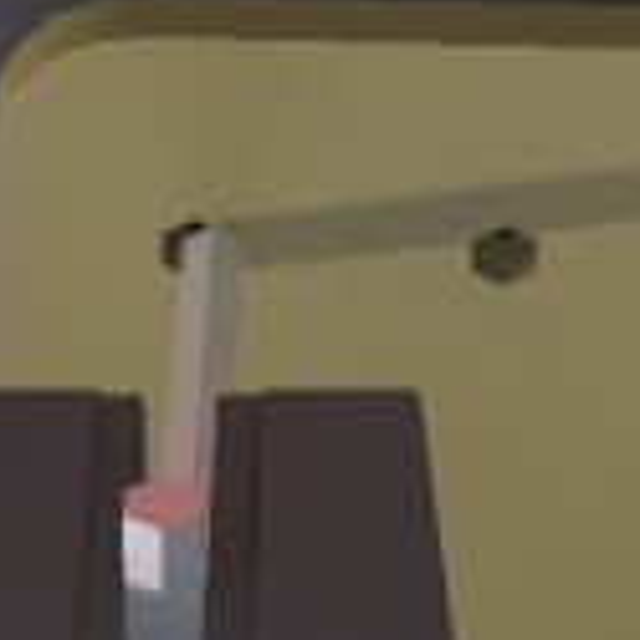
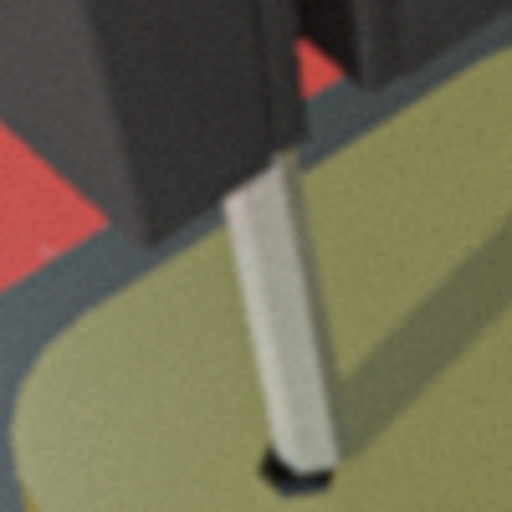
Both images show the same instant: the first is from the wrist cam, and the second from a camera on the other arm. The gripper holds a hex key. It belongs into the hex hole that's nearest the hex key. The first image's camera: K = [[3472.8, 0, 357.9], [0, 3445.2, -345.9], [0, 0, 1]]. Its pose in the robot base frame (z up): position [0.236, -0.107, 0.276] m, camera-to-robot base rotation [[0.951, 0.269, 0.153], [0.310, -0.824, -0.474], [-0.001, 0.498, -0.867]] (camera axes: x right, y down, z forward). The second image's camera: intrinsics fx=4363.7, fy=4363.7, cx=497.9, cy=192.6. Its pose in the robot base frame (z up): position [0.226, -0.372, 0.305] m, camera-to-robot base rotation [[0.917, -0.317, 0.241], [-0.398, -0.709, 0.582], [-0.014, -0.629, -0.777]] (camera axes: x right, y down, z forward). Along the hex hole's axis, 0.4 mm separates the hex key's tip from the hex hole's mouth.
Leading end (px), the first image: (213,252)
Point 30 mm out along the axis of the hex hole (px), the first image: (170,612)
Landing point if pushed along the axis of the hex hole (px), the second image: (314,451)
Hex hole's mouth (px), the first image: (194,249)
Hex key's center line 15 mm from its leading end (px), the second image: (277,259)
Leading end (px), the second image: (314,447)

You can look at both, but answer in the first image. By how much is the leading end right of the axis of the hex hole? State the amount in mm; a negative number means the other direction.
1.2

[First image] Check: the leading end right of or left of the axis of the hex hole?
Right
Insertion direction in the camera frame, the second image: [0.01, 0.63, 0.78]

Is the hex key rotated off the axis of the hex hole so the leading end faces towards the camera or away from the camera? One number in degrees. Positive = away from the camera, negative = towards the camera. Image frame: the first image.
7

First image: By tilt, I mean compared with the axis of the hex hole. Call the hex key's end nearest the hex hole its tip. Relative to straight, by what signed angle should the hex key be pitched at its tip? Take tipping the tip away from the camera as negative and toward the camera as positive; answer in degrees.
+7°
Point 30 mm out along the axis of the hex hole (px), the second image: (269,110)
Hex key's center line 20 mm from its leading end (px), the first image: (198,447)
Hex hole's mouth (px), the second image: (299,465)
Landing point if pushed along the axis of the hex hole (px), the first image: (214,248)
